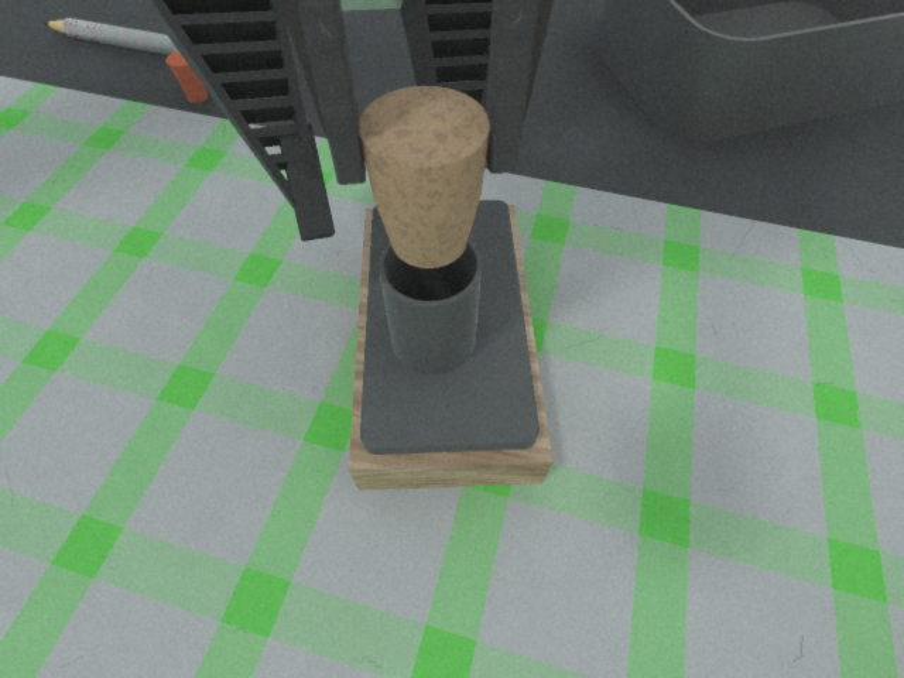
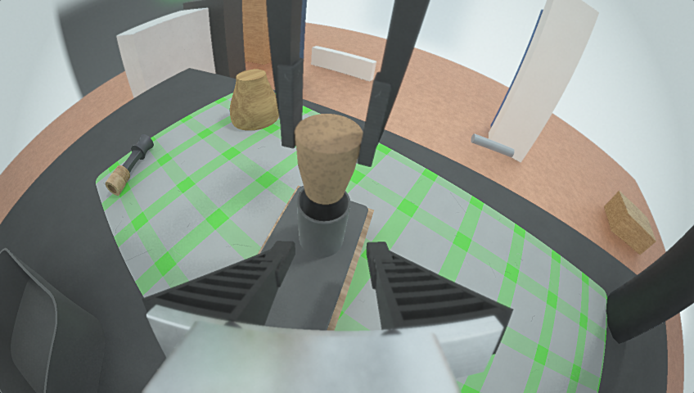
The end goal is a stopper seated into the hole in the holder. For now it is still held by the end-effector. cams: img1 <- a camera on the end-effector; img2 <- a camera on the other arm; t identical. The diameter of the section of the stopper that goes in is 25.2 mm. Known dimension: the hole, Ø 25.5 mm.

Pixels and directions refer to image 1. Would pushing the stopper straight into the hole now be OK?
Yes. It's lined up and straight, so push it straight in.
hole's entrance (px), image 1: [430, 263]
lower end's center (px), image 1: [429, 239]
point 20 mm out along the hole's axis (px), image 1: [428, 208]
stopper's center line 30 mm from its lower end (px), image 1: [425, 139]
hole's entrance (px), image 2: [323, 200]
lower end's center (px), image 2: [324, 188]
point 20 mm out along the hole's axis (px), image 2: [325, 173]
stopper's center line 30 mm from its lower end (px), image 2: [328, 138]
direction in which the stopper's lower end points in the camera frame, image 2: [-0.12, 0.64, 0.76]
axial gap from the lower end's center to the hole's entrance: 9.4 mm
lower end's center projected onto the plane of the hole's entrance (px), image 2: [323, 200]
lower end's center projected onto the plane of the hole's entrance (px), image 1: [430, 263]
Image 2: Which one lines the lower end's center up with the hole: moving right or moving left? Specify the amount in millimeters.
0.0 mm
